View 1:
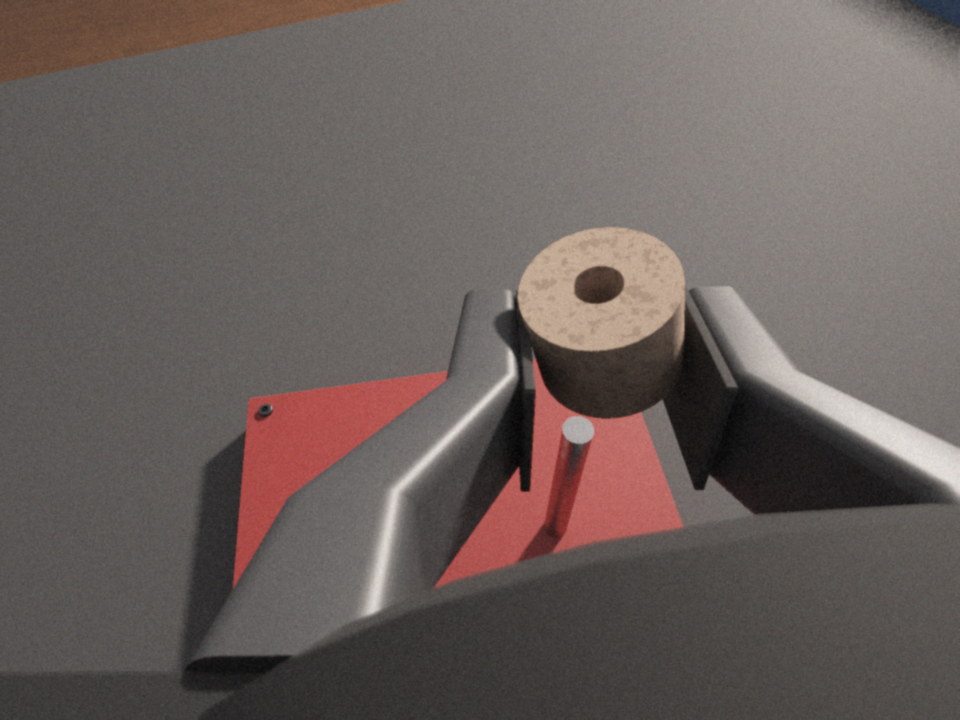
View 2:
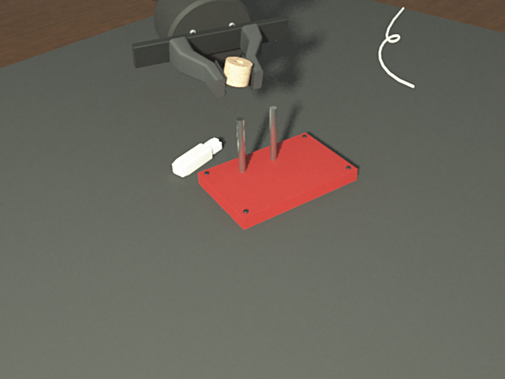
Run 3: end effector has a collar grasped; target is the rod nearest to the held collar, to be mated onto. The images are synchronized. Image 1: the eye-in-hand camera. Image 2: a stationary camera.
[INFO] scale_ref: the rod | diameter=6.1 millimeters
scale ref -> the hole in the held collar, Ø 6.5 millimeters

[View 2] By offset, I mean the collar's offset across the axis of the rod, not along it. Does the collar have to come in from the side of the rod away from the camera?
Yes

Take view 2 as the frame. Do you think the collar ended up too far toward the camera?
No

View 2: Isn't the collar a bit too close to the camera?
No

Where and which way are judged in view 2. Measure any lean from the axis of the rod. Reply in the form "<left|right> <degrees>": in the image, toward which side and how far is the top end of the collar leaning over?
right 13

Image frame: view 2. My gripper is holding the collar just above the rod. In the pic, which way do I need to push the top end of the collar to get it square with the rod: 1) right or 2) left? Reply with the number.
2

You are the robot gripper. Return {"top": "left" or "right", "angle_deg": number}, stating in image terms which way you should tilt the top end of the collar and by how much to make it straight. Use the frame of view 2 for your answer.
{"top": "left", "angle_deg": 13}

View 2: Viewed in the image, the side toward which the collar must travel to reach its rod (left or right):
Right

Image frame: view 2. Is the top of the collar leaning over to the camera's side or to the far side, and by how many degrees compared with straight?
To the far side, 5 degrees.
